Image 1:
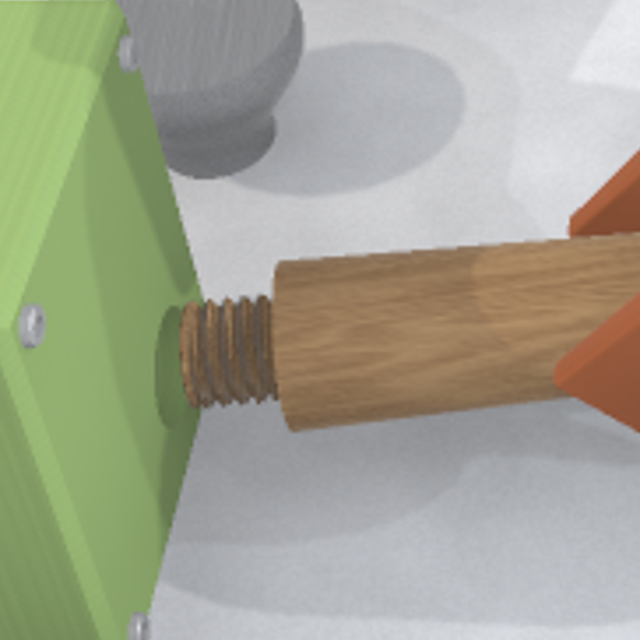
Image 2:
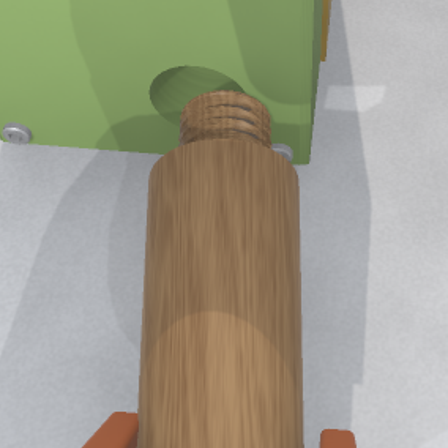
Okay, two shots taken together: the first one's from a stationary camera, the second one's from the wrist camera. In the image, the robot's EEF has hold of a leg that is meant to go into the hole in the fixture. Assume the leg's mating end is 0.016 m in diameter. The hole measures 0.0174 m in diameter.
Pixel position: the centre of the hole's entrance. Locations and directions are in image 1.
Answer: (172, 366)
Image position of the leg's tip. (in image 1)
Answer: (189, 355)
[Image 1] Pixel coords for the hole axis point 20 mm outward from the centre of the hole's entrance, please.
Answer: (308, 366)
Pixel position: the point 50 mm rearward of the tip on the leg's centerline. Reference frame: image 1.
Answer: (530, 321)
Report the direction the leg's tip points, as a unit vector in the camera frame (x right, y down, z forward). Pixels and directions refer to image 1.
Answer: [-0.99, 0.11, 0.03]
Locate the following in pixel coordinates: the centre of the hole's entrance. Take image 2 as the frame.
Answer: (199, 101)
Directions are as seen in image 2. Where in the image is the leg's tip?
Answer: (225, 118)
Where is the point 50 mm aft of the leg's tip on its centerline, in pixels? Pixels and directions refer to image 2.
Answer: (221, 393)
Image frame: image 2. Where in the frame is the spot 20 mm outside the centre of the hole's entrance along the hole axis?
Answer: (180, 196)
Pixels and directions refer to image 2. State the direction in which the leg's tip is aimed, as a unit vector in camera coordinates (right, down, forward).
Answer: [-0.06, -0.84, 0.53]
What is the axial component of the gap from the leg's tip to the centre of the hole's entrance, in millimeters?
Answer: 1.1 mm
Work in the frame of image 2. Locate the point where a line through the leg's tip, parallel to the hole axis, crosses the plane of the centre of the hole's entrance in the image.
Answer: (226, 113)
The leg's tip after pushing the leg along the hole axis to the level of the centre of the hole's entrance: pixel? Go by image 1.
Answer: (182, 355)
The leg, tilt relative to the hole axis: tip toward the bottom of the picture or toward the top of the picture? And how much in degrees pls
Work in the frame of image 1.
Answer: Down, 5.4°
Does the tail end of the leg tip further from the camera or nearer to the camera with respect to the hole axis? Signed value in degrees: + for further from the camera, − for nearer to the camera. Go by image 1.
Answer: 5.1
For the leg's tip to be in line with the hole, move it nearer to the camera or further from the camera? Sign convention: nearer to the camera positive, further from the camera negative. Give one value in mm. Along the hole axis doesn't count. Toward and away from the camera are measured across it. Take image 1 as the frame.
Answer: 4.9
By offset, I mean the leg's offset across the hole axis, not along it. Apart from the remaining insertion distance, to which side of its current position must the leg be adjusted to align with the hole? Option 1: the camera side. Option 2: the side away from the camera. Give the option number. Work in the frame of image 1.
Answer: 1
